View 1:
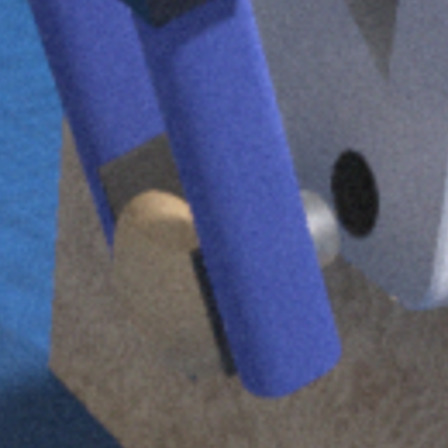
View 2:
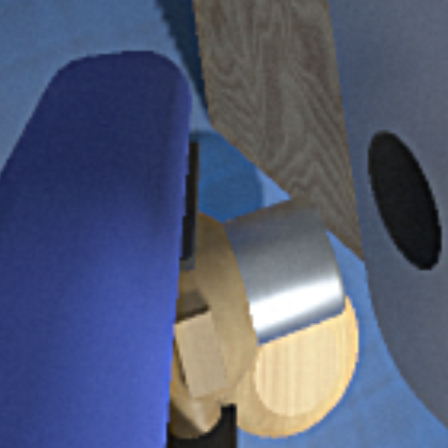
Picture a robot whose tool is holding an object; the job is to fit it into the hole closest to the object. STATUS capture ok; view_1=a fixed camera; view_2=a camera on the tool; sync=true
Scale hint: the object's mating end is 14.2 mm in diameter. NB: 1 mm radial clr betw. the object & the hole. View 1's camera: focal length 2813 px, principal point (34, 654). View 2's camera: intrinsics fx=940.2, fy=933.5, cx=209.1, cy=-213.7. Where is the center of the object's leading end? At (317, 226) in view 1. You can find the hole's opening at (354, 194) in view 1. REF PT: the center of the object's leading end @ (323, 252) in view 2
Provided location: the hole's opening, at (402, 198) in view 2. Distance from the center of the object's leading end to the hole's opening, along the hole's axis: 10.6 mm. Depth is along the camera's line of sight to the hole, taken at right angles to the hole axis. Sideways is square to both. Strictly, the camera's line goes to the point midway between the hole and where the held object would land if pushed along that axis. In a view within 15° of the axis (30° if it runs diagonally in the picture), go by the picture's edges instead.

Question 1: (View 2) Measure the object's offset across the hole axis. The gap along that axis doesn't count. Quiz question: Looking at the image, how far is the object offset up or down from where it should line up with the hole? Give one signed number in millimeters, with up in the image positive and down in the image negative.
-3 mm
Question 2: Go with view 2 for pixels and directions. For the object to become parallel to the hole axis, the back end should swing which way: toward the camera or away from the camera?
Toward
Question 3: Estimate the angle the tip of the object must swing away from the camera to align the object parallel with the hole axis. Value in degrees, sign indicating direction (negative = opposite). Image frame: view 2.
10.2
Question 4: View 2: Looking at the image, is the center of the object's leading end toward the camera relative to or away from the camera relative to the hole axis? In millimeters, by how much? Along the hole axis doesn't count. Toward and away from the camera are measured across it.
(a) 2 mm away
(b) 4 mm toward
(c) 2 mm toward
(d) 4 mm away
d
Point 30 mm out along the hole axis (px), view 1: (214, 220)
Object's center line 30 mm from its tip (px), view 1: (183, 282)
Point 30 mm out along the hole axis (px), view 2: (178, 272)
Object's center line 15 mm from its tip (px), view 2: (209, 293)
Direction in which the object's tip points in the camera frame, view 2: [0.95, -0.24, 0.20]
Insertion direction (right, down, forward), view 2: [0.93, -0.13, 0.34]
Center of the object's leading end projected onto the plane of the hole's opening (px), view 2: (396, 227)
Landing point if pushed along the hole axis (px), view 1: (366, 216)
